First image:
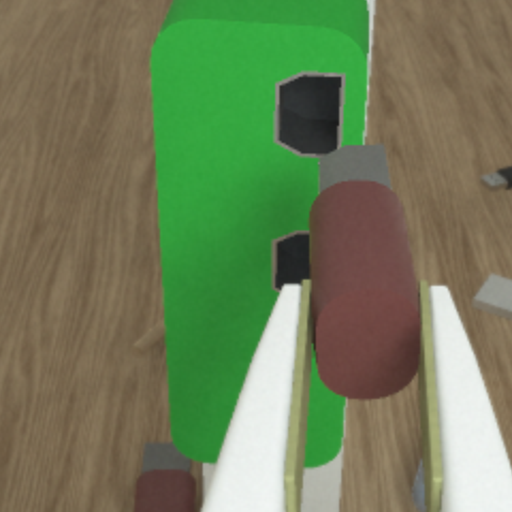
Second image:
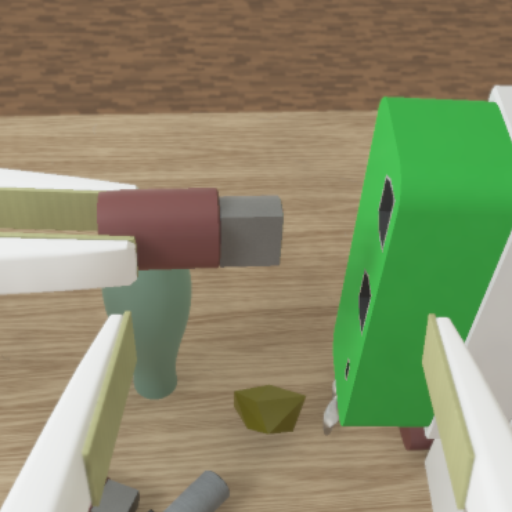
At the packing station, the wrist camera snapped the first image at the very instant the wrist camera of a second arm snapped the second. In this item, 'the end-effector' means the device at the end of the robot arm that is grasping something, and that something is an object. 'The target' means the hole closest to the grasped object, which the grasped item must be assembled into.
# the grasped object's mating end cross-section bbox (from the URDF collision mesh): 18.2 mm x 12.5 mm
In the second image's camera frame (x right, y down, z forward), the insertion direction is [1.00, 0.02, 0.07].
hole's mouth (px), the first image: [308, 115]
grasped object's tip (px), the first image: [351, 186]
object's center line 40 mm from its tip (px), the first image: [364, 311]
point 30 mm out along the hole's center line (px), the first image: [300, 184]
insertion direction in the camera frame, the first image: [0.01, -0.56, 0.83]
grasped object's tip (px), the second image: [279, 227]
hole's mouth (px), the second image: [385, 210]
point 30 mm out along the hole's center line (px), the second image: [283, 206]
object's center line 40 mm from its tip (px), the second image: [135, 230]
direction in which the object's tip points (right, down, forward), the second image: [0.99, -0.03, 0.12]
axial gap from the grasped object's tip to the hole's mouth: 32 mm
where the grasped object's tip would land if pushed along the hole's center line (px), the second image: [390, 230]
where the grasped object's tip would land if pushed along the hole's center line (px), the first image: [353, 113]
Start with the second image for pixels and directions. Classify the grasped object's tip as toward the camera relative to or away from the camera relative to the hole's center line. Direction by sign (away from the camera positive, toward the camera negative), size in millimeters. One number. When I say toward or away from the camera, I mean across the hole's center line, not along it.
-8
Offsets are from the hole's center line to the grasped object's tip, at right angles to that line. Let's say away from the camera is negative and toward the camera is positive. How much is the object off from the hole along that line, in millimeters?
+8 mm
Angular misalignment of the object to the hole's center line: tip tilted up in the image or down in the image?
up
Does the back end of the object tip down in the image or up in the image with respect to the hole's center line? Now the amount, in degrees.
down, 3 degrees
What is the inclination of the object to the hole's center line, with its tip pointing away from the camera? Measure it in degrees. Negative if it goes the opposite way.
3
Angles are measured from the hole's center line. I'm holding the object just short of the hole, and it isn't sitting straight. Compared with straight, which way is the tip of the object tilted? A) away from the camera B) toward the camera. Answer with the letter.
A
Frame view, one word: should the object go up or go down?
up
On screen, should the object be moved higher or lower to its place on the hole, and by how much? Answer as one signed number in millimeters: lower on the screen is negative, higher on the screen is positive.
+6 mm
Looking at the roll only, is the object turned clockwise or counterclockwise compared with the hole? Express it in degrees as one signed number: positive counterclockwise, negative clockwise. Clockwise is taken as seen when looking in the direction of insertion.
3
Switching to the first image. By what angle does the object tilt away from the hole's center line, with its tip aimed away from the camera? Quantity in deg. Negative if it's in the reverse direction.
0
